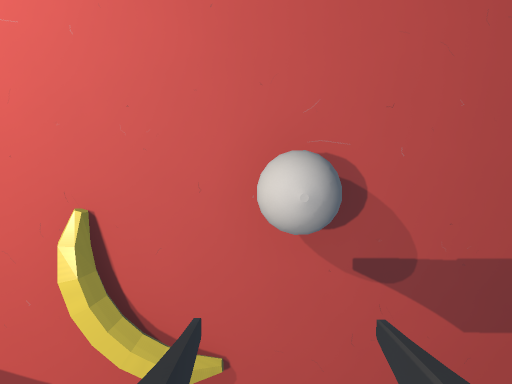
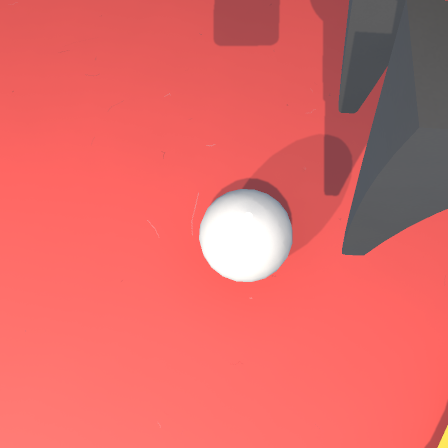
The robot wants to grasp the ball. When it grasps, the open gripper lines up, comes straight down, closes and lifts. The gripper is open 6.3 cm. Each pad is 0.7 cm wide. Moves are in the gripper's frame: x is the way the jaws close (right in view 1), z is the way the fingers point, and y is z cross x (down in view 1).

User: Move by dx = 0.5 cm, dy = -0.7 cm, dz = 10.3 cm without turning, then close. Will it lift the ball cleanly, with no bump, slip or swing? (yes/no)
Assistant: no
